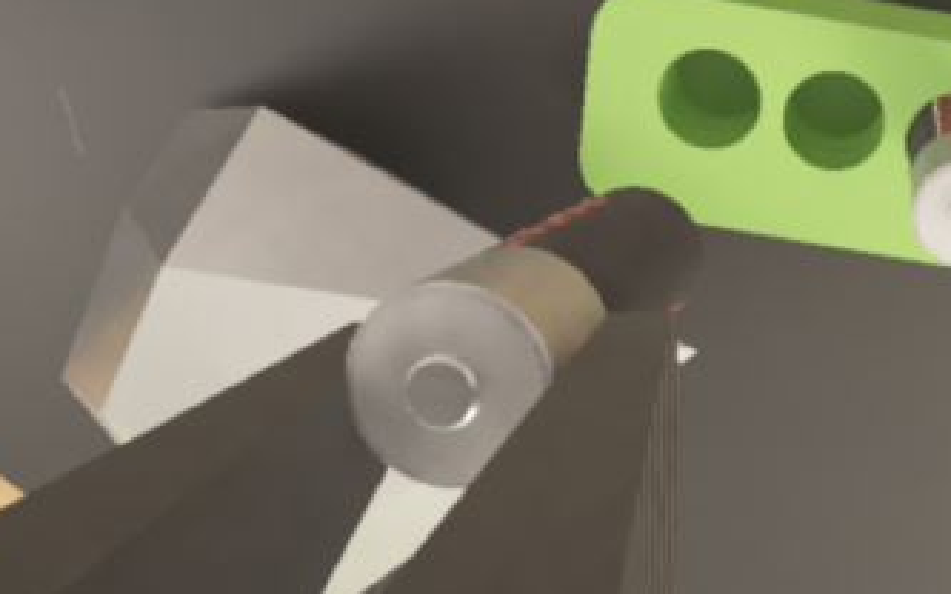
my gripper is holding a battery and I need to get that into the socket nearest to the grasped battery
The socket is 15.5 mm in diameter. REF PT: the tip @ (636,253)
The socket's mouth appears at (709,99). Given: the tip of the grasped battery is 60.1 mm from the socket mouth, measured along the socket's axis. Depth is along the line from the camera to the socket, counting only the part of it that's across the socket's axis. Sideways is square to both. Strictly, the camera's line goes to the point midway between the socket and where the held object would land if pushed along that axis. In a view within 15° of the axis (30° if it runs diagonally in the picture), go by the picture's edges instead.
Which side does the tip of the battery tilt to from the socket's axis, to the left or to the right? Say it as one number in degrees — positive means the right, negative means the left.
+8
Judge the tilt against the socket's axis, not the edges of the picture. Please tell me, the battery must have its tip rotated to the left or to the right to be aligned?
To the left.
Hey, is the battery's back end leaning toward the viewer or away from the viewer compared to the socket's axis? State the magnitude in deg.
Toward, 9°
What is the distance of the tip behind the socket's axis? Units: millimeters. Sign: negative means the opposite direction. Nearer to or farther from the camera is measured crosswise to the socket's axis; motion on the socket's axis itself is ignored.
0
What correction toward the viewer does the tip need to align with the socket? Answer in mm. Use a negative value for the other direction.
0
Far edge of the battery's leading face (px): (605,311)
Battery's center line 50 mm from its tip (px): (447,389)
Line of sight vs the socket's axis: 17°
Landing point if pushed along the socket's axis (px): (713,103)
